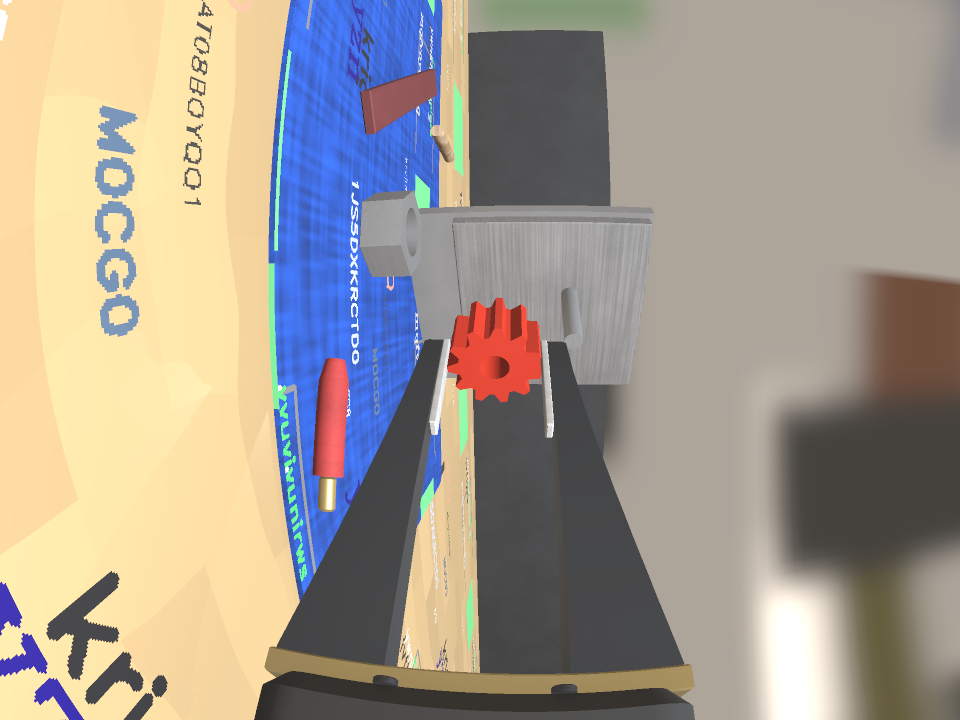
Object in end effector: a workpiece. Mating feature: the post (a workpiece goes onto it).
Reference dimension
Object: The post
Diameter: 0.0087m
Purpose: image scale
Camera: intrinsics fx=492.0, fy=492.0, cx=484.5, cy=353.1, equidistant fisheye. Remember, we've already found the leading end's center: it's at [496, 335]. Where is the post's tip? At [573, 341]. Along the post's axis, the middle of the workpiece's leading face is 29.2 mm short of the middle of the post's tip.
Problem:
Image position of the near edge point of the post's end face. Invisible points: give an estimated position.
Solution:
[573, 333]
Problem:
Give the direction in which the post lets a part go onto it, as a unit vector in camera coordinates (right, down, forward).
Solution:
[0.08, -0.64, 0.77]
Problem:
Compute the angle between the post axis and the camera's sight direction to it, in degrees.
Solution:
38 deg
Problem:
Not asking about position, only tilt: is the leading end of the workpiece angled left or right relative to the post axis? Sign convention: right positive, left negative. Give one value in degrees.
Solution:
-2
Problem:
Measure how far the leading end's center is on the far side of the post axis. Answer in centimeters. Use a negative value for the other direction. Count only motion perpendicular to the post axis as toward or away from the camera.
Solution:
-2.6
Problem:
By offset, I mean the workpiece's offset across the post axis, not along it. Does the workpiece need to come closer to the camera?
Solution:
No.
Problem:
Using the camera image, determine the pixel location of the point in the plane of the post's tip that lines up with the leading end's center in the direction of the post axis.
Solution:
[500, 294]
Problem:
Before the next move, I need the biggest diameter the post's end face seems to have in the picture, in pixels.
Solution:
19 px
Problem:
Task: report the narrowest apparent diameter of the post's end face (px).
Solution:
15 px
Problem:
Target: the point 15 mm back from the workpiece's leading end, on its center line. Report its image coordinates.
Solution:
[494, 359]
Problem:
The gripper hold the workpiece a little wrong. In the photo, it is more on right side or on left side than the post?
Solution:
Left side
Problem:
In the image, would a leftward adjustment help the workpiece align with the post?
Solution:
No
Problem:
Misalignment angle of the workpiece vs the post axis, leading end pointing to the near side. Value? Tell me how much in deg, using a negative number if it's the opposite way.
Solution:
-1
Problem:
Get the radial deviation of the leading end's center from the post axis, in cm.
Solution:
4.2 cm
